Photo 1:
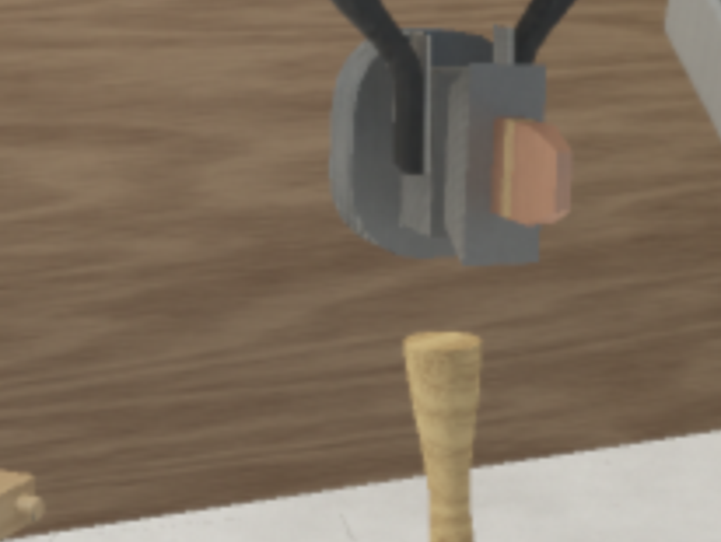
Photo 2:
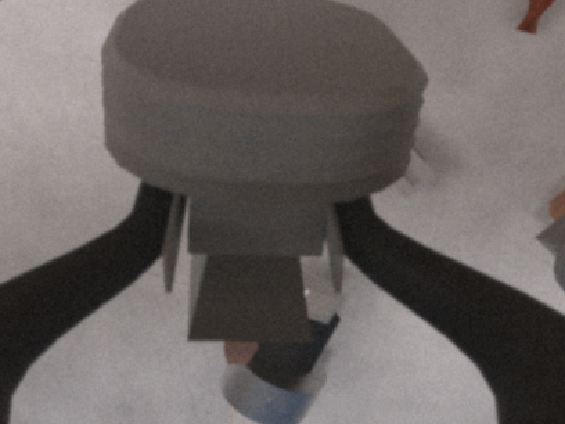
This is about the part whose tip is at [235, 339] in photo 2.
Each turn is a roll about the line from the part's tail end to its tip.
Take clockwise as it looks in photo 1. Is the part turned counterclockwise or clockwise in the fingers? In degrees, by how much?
3.6° clockwise
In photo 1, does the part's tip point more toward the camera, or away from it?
toward
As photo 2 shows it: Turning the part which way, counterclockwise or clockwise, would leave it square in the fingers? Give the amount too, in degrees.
3.6° clockwise
